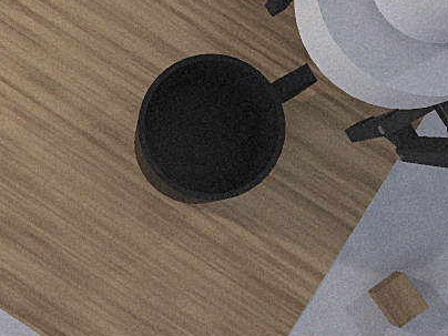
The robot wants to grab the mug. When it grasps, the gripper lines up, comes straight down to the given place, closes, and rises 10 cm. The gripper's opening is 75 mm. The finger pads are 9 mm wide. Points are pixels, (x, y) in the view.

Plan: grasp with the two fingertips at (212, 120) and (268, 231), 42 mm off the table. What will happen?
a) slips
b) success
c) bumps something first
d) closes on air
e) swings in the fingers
b
